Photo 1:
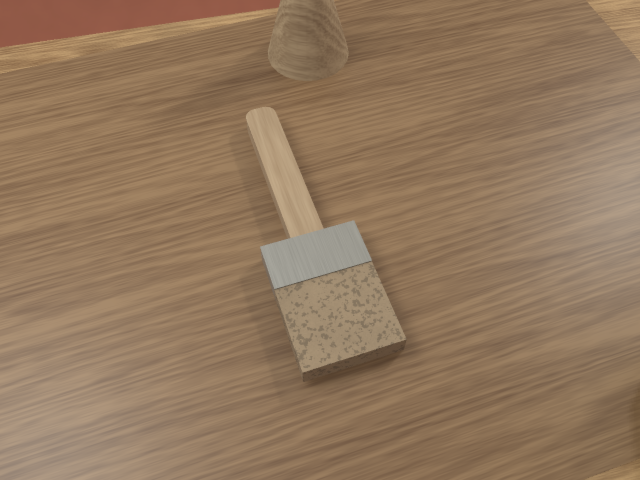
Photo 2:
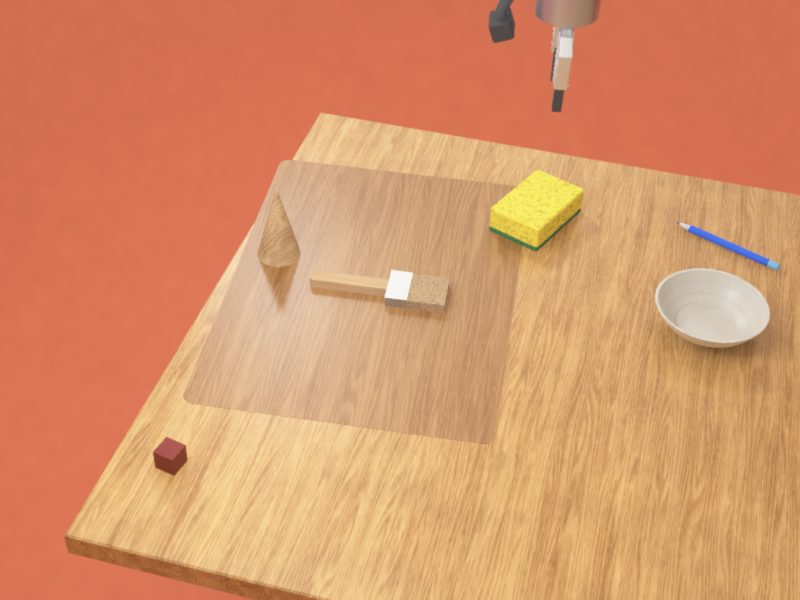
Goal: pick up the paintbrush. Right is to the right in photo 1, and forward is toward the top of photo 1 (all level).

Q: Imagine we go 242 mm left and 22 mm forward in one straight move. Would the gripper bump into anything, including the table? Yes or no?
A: No
